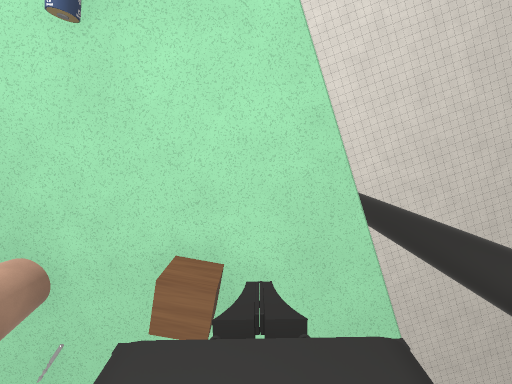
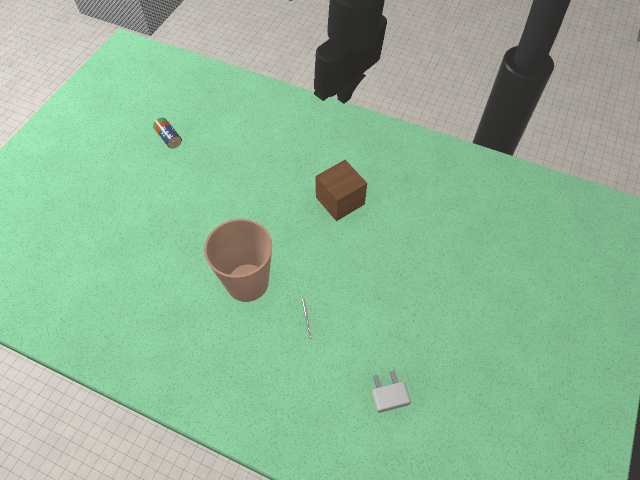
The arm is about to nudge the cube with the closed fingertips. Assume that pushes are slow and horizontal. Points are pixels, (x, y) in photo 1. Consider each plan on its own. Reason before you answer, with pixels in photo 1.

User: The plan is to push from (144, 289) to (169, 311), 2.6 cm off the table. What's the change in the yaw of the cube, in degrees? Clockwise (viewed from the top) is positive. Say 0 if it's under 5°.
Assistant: Center of mass: (189, 296)
Looking along the push, its line passes 2.9 cm right of the center of mass.
Pushing on the right turns it counterclockwise.
Answer: -32

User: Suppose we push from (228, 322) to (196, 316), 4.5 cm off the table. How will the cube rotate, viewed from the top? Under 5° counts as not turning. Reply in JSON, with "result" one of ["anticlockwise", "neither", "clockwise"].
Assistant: Center of mass: (189, 296)
Looking along the push, its line passes 0.8 cm left of the center of mass.
Pushing on the left turns it clockwise.
Answer: {"result": "clockwise"}

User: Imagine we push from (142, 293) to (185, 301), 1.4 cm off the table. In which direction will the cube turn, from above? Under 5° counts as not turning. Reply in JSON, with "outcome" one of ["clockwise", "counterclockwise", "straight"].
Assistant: Center of mass: (189, 296)
Looking along the push, its line passes 1.5 cm right of the center of mass.
Pushing on the right turns it counterclockwise.
Answer: {"outcome": "counterclockwise"}

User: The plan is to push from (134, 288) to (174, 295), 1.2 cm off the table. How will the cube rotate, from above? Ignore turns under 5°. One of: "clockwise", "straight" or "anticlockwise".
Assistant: Center of mass: (189, 296)
Looking along the push, its line passes 1.2 cm right of the center of mass.
Pushing on the right turns it counterclockwise.
Answer: anticlockwise
